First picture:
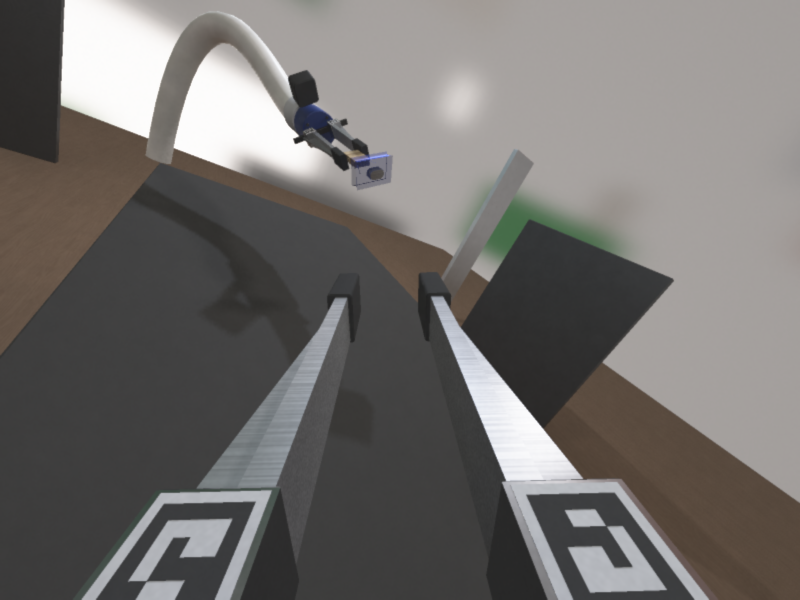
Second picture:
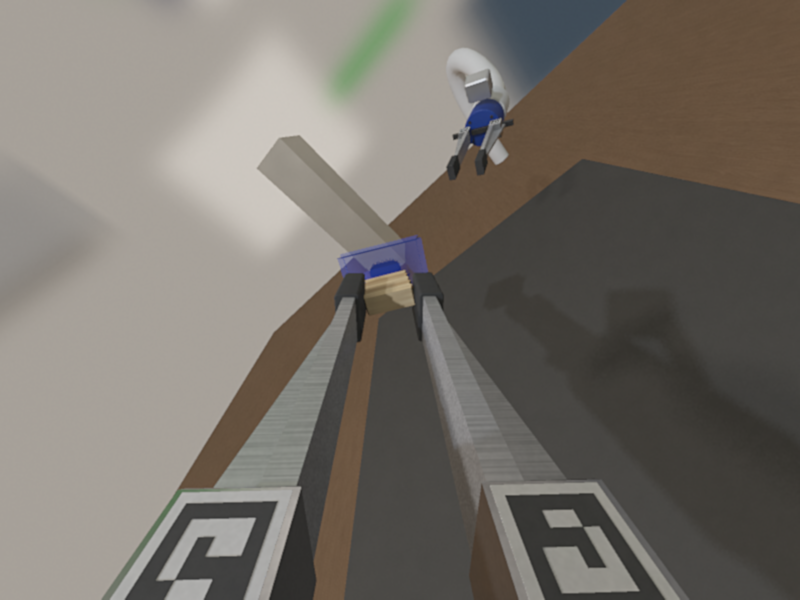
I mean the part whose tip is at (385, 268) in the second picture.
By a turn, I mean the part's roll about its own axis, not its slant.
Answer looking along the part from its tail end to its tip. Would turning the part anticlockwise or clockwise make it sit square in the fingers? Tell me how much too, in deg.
clockwise, 13.1°
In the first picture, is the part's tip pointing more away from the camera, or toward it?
toward
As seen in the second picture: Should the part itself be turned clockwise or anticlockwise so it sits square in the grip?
clockwise
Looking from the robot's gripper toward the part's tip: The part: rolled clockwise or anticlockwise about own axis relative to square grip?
anticlockwise
